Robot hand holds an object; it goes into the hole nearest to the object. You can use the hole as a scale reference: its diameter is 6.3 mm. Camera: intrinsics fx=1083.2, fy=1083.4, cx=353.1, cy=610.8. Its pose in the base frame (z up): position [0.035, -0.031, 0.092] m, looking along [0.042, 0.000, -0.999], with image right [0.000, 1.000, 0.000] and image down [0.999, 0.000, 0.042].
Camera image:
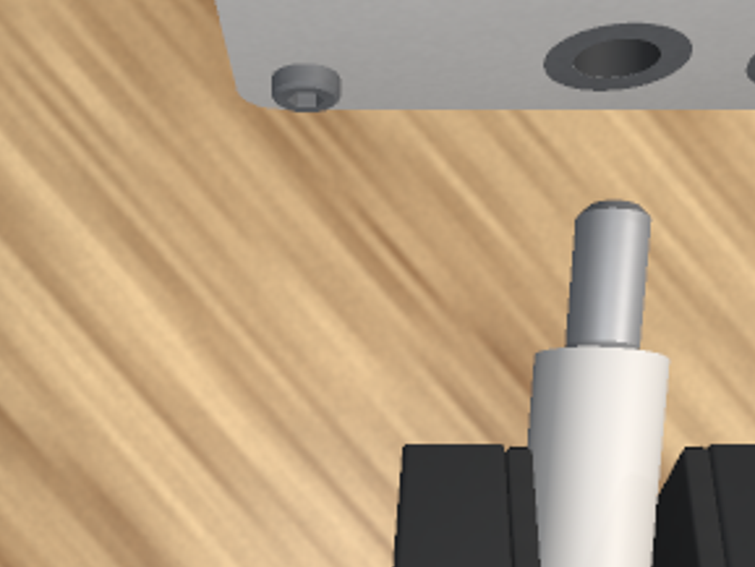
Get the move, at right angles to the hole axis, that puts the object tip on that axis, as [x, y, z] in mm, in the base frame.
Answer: [0.0, 0.0, 0.2]
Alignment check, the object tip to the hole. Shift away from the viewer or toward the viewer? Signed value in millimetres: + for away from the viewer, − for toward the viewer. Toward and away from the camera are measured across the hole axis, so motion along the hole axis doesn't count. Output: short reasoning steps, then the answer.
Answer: Leading end at (614, 208), hole at (616, 58)
Gap along the axis ≈ 10.8 mm
Pushed straight in, it lands at (615, 59)
Its miss has a component of 0.9 px away from the viewer
Scale that way ≈ 6.18 px/mm
Offset = 0.9 / 6.18 = 0.1 mm
Final answer: -0.1
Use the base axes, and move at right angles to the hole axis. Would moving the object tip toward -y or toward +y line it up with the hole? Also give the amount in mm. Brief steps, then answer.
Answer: Move to the right ≈ 0.1 mm, along [0.00, 0.97, 0.23]
Move away from the viewer ≈ -0.1 mm, along [0.00, 0.23, -0.97]
y: 0.1 × 0.97 + -0.1 × 0.23 = 0.1 mm
Final answer: +y, 0.1 mm
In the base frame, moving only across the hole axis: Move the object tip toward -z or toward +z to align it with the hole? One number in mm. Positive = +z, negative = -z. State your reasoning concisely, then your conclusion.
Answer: Move to the right ≈ 0.1 mm, along [0.00, 0.97, 0.23]
Move away from the viewer ≈ -0.1 mm, along [0.00, 0.23, -0.97]
z: 0.1 × 0.23 + -0.1 × -0.97 = 0.1 mm
Final answer: 0.1
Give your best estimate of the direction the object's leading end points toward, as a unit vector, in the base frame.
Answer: [-1.00, 0.07, 0.04]
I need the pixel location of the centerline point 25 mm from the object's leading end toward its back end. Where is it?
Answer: (585, 545)
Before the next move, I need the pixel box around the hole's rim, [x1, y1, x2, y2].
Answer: [573, 38, 660, 77]
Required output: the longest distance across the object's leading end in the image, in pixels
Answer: 53 px
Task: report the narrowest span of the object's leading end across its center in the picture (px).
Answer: 15 px
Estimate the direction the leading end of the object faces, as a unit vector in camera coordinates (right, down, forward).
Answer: [0.07, -0.99, -0.08]
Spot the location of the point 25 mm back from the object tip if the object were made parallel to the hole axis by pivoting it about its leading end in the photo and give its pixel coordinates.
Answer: (610, 546)
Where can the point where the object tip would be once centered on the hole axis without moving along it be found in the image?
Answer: (615, 207)
